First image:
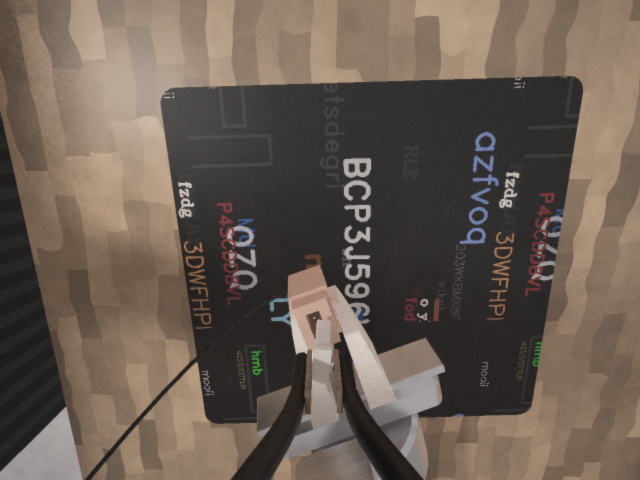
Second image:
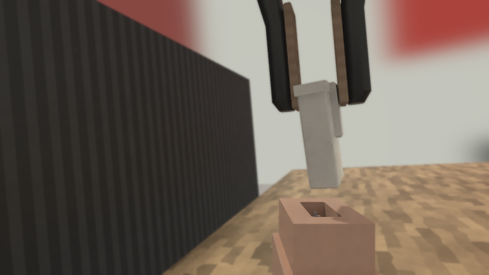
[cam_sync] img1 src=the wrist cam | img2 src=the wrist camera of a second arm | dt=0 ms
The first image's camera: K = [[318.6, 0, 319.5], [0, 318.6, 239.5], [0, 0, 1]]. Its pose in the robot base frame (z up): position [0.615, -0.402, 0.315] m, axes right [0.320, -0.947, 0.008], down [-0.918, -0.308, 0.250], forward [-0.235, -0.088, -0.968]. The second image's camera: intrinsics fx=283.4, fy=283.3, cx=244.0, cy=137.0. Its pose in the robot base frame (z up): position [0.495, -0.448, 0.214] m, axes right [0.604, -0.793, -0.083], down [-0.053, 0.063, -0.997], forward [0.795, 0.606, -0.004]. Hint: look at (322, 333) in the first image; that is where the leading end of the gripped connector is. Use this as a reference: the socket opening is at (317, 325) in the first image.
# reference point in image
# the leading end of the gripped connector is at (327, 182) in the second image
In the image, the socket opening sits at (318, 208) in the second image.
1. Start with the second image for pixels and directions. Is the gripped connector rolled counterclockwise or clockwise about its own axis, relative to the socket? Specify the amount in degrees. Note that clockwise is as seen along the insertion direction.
23.7 degrees clockwise

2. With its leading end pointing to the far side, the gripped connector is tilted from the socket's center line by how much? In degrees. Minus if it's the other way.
+3.4

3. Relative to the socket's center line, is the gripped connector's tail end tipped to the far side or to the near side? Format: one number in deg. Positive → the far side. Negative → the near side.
-3.4

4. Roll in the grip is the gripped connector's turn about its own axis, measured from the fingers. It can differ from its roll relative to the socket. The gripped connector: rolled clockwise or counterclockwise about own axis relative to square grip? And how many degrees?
6.3 degrees clockwise

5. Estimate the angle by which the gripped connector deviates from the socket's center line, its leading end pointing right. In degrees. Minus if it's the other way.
+7.3

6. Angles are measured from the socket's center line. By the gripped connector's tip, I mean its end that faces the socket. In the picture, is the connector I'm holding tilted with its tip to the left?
No
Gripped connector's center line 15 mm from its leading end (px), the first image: (321, 357)
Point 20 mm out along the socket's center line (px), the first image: (321, 353)
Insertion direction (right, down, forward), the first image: [-0.09, -0.22, 0.97]
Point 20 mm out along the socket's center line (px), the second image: (318, 113)
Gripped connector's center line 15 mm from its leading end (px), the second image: (318, 110)
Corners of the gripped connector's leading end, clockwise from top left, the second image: (318, 176), (343, 175), (339, 188), (309, 189)
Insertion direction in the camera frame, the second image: [0.00, 1.00, 0.00]
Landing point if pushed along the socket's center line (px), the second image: (327, 209)
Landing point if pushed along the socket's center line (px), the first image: (321, 326)
